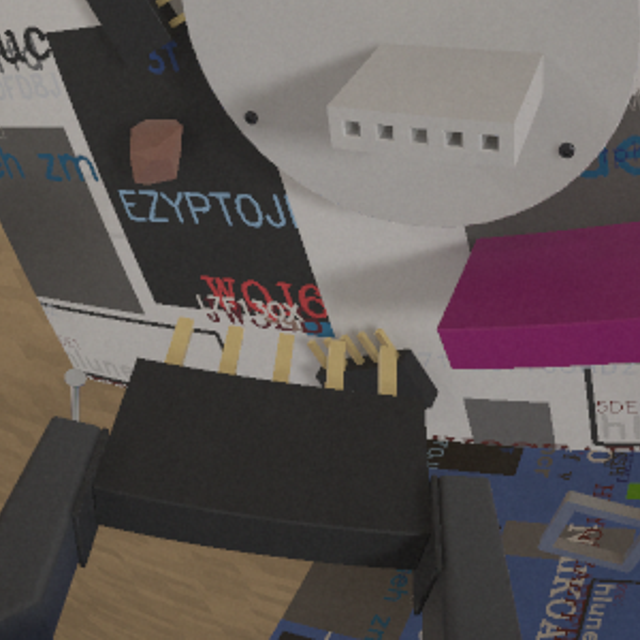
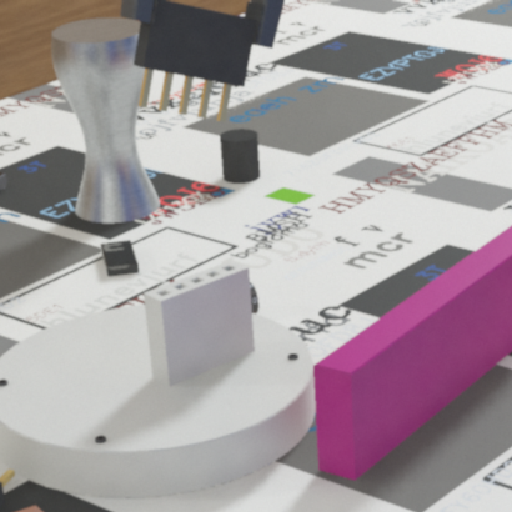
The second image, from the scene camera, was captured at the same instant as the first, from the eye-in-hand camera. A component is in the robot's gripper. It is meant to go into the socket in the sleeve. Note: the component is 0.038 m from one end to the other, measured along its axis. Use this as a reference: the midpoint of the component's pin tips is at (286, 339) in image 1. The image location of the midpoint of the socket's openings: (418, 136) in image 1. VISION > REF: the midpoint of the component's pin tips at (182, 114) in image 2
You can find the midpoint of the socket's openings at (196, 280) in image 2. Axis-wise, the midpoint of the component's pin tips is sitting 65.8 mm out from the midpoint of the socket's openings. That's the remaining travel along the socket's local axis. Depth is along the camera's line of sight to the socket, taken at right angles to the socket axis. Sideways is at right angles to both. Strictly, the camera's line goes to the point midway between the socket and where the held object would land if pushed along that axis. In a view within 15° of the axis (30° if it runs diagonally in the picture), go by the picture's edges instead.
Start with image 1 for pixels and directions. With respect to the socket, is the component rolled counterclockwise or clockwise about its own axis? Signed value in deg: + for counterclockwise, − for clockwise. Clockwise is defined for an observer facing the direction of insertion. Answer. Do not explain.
-13

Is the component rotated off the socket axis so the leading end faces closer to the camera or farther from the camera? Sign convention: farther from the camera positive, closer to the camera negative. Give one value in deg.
13

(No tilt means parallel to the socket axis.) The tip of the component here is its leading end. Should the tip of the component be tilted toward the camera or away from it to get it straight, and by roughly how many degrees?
Toward the camera, 13°
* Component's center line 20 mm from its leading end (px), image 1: (272, 432)
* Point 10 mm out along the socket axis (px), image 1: (403, 160)
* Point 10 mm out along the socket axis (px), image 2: (194, 256)
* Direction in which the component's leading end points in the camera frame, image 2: [-0.21, 0.95, 0.25]
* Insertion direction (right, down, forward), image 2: [0.04, 0.86, 0.50]
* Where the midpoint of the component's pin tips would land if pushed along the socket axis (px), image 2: (197, 280)
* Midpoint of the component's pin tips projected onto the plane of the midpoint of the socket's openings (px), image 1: (418, 137)
